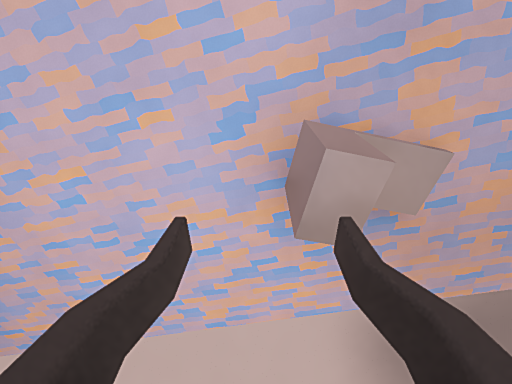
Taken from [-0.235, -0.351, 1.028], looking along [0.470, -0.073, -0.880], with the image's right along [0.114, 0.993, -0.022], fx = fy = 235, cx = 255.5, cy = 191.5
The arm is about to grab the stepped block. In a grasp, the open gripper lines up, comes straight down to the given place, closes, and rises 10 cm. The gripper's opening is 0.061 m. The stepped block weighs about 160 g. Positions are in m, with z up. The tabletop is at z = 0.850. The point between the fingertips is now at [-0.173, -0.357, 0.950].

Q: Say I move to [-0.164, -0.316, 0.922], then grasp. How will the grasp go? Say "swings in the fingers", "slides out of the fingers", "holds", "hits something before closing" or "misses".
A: misses
